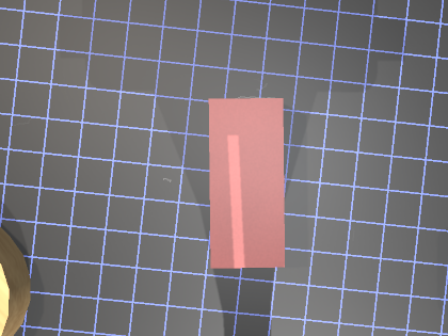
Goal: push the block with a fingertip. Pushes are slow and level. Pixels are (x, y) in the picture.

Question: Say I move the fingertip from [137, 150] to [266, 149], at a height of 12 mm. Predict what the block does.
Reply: It slides, and turns clockwise by about 45° (seen from above).
